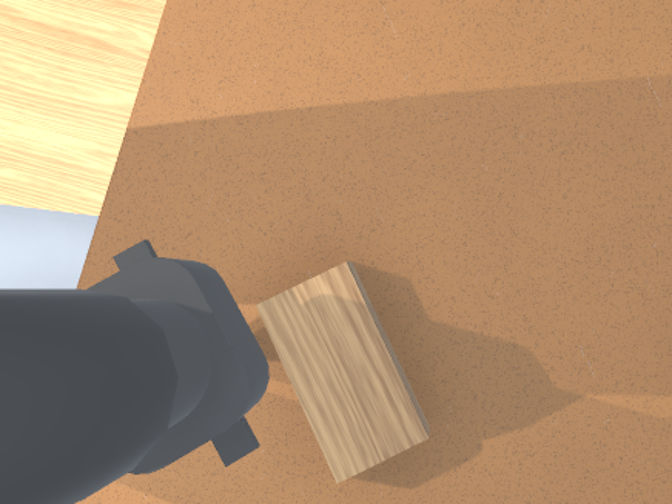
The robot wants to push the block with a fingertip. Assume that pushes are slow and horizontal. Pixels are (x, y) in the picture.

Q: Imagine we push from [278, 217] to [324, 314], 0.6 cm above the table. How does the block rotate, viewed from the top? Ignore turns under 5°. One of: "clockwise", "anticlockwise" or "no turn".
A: no turn
